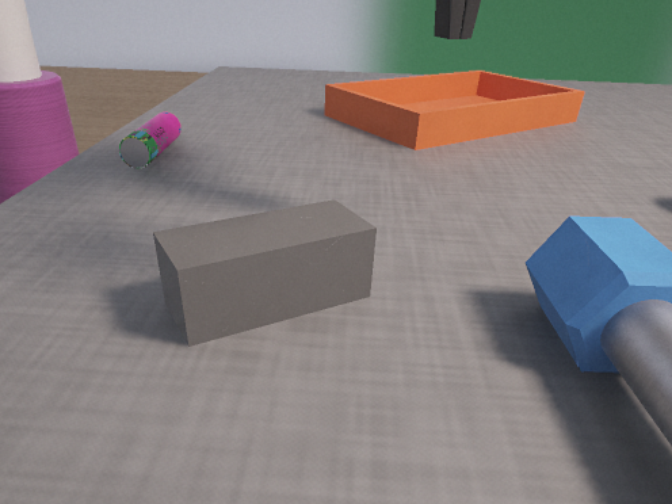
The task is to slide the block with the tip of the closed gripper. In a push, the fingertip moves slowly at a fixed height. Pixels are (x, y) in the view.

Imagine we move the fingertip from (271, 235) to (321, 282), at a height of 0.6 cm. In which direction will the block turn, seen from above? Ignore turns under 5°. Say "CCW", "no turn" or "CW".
CW
